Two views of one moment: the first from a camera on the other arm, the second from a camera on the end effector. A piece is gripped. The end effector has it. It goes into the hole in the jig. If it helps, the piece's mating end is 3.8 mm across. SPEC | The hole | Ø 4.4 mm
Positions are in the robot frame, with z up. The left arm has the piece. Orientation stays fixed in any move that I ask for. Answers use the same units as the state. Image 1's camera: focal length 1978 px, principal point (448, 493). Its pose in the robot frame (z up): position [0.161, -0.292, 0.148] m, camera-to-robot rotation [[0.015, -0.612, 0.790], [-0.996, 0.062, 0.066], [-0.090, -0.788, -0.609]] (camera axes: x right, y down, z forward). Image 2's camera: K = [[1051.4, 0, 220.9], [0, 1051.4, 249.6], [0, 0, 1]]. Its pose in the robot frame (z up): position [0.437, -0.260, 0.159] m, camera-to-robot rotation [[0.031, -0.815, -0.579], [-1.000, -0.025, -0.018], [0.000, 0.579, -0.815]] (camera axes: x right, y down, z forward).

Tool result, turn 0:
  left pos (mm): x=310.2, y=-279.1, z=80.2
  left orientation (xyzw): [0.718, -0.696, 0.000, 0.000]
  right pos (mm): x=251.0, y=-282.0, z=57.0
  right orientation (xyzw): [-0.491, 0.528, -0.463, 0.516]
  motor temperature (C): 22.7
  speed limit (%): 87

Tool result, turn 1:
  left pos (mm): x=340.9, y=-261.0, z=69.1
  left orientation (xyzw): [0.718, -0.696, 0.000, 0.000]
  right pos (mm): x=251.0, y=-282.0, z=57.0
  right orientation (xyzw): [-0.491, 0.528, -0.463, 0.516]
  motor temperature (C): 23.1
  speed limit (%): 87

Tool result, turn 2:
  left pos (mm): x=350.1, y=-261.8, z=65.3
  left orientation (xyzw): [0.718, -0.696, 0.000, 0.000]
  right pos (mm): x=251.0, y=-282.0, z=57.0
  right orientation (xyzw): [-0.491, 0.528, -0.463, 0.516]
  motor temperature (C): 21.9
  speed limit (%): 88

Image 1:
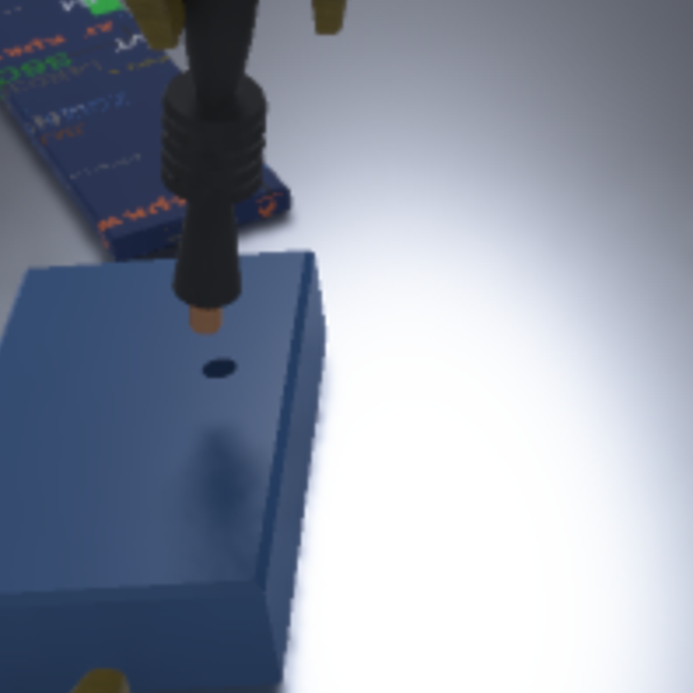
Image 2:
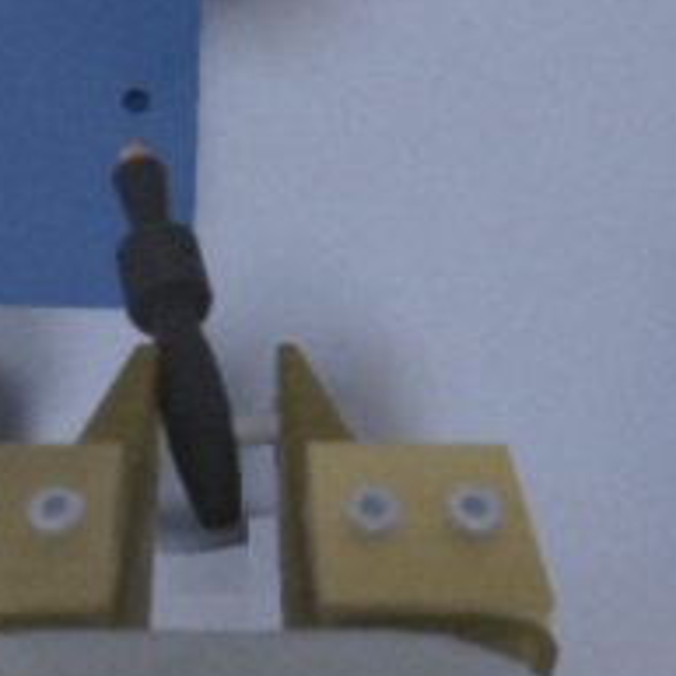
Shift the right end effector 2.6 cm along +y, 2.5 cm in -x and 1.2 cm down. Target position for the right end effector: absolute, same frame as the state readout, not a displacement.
x=226.0, y=-256.0, z=45.0
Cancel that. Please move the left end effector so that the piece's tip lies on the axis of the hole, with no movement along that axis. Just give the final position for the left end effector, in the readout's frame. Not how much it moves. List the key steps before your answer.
Now at x=350.1, y=-261.8, z=65.3
Move by x=3.9, y=0.2, z=0.0
x: 350.1 + 3.9 = 354.0
y: -261.8 + 0.2 = -261.6
z: 65.3 + 0.0 = 65.3
So: x=354.0, y=-261.6, z=65.3
